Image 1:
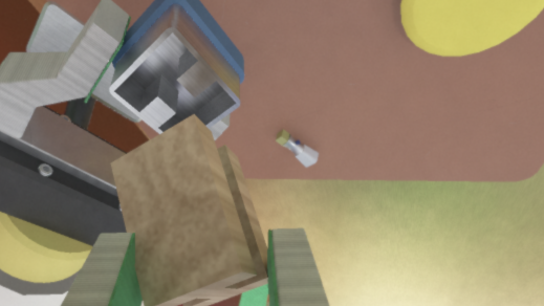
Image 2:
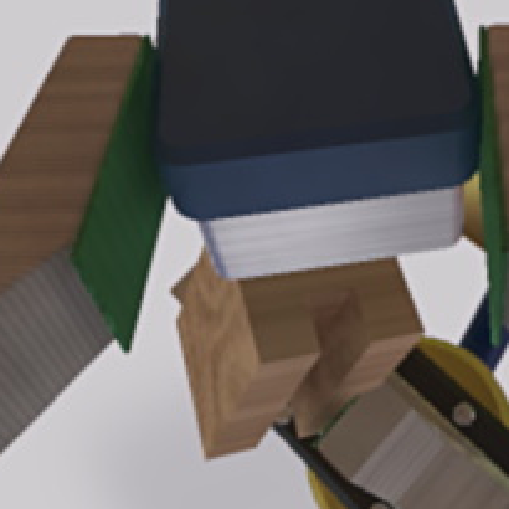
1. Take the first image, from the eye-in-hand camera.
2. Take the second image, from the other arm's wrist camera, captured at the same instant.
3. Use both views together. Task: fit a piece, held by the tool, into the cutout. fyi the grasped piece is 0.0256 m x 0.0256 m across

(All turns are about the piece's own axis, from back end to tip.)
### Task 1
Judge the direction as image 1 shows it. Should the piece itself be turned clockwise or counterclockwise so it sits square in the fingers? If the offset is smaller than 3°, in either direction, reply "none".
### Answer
clockwise
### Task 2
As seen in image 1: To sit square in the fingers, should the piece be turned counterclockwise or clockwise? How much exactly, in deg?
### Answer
22° clockwise
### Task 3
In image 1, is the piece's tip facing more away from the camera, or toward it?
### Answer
away
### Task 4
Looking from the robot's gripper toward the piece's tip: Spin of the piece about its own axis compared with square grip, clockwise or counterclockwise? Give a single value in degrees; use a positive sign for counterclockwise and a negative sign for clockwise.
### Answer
22
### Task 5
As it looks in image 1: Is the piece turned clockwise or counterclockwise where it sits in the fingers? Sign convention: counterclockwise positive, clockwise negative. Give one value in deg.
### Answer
22
